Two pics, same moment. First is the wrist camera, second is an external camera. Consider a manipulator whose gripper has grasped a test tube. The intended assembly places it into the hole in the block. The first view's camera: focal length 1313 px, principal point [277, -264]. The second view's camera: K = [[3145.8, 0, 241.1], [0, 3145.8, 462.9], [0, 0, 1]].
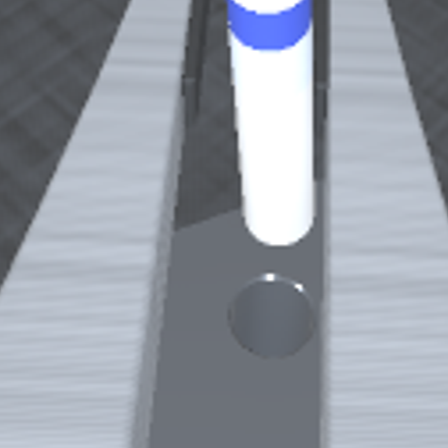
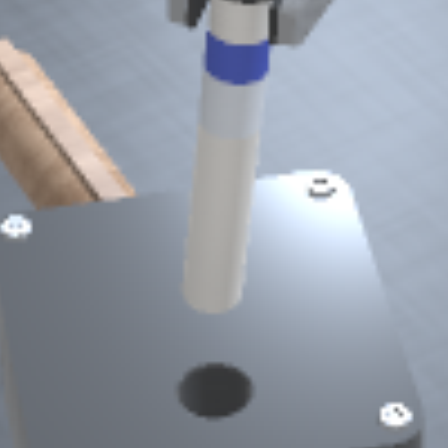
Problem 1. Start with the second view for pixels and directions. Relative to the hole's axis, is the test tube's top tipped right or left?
right
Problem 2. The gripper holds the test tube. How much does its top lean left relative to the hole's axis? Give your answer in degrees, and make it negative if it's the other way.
-7
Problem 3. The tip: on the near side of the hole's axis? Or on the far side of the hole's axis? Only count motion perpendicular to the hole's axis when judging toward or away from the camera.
near side
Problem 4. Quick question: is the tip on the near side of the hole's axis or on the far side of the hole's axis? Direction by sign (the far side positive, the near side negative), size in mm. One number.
-1
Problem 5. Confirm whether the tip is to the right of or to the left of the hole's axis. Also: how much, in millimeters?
0 mm
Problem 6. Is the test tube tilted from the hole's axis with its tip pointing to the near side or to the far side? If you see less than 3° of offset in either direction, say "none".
near side
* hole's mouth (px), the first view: [272, 315]
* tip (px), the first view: [279, 215]
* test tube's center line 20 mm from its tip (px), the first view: [275, 139]
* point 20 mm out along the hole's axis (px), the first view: [281, 238]
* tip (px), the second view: [211, 296]
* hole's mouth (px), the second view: [214, 390]
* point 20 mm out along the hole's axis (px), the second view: [211, 306]
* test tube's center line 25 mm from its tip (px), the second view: [224, 177]
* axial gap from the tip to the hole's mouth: 24 mm
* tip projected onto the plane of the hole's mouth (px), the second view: [215, 395]
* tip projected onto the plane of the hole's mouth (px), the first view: [269, 307]
